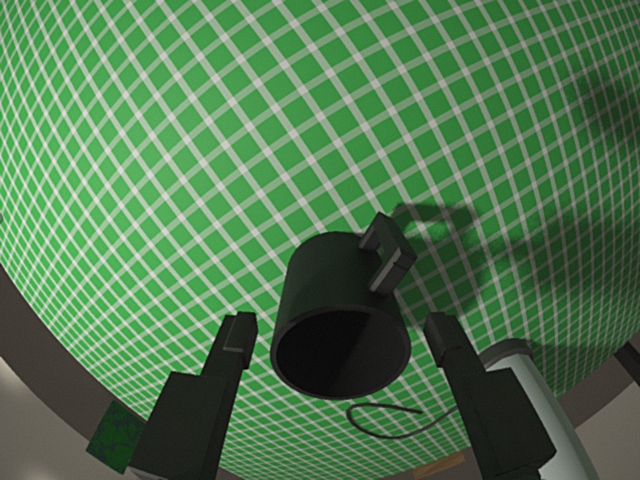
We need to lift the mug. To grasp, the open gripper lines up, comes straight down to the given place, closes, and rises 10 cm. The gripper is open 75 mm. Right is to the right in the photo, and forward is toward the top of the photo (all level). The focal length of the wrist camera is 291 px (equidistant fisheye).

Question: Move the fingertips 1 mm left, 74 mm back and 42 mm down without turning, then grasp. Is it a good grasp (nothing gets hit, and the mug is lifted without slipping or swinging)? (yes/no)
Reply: no

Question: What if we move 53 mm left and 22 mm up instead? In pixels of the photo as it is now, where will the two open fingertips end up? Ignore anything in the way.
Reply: (135, 342) and (305, 361)

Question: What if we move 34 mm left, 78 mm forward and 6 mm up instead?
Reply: (144, 146) and (361, 137)

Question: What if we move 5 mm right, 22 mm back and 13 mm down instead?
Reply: (276, 340) and (418, 338)

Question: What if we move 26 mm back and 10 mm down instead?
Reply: (267, 348) and (409, 348)

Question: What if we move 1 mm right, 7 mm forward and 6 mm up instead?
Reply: (255, 318) and (433, 317)

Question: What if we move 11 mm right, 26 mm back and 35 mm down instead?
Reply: (292, 319) and (416, 318)

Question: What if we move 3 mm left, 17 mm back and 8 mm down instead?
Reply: (259, 337) and (408, 337)

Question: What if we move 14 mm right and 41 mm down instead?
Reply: (296, 276) and (427, 276)
